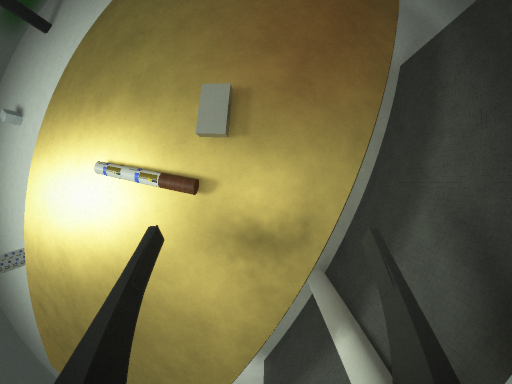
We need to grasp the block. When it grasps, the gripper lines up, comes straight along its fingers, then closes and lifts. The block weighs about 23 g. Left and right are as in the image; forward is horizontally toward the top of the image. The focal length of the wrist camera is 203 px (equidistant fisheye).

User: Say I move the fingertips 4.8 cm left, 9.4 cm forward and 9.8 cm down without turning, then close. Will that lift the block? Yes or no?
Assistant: Yes

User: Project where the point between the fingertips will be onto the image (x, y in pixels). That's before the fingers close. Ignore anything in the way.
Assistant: (214, 115)

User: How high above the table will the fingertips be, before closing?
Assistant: 0.9 cm
